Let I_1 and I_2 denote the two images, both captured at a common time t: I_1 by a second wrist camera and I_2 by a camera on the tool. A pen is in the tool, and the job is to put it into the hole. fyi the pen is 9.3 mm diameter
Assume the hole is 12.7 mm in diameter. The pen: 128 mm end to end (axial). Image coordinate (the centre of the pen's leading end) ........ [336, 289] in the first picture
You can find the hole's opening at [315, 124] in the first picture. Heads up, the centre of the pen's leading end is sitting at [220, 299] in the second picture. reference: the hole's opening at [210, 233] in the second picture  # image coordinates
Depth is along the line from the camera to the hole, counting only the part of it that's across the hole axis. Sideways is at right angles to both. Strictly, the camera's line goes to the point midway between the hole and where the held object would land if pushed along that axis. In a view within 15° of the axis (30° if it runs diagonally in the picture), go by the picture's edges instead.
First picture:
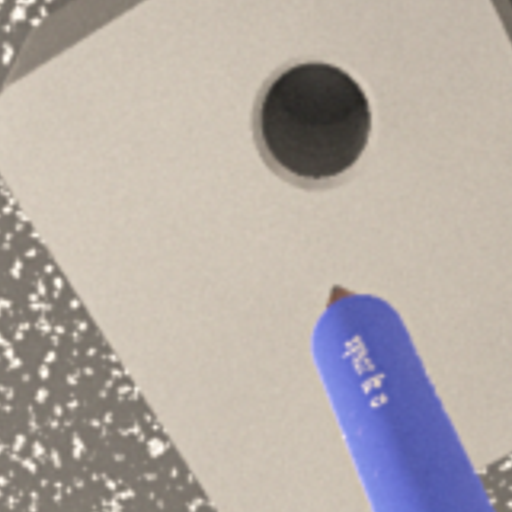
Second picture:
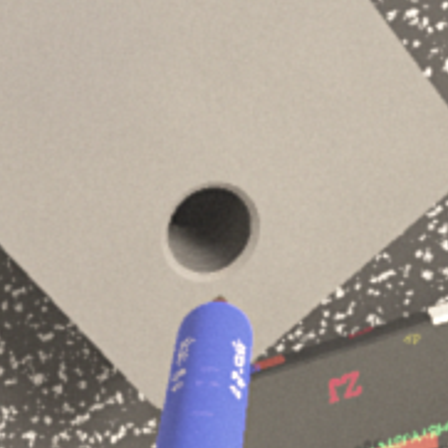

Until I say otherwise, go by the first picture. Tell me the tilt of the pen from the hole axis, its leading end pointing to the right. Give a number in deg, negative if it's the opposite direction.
-11
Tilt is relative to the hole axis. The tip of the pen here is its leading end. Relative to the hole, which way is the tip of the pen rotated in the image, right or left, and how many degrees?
Left, 11 degrees
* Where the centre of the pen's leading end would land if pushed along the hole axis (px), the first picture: [342, 172]
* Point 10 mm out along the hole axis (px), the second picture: [219, 256]
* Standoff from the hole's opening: 38 mm
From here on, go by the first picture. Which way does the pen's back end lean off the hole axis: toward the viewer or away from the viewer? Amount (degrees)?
Away, 1 deg
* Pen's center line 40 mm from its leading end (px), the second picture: [200, 435]
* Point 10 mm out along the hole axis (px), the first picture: [313, 150]
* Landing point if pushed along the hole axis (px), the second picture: [184, 203]
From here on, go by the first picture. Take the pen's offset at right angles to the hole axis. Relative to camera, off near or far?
Far
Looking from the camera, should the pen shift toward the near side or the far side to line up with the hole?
Near side
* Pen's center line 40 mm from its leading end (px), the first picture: [413, 467]
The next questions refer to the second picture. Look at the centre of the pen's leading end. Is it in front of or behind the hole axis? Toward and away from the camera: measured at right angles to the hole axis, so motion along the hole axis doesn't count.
In front
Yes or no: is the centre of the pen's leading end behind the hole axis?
No
